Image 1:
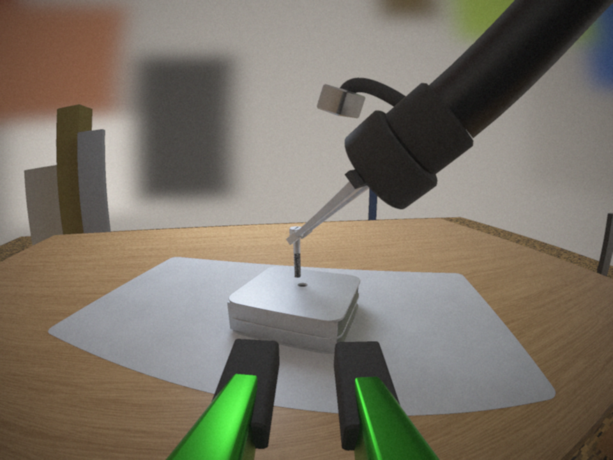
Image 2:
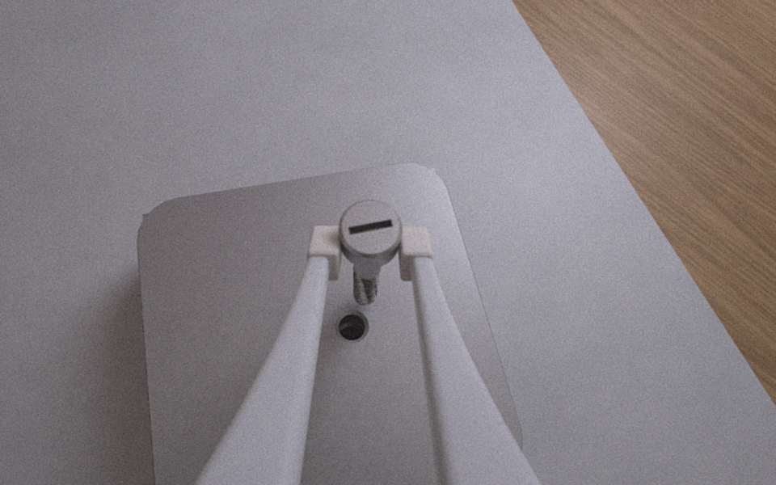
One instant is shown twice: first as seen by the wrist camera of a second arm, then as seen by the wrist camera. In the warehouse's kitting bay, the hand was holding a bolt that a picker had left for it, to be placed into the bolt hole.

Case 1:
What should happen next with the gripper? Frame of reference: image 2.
Swing the bolt's tail end 2° right, pivoting on its lower end. Shift the bolt 3.8 mm left and 9.4 mm toward the bottom of the picture. Then push it straight in.
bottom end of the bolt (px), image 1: [297, 276]
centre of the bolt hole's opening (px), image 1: [302, 284]
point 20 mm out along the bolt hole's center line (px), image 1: [302, 267]
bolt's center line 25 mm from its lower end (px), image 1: [297, 255]
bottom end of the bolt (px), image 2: [364, 294]
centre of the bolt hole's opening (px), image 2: [352, 326]
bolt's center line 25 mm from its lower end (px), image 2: [366, 270]
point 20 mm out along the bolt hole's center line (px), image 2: [354, 311]
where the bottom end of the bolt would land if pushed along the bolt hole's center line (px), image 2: [363, 299]
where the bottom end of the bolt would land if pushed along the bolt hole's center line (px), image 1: [297, 281]

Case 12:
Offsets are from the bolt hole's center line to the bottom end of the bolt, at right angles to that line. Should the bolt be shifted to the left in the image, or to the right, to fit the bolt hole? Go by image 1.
It should be shifted to the right.
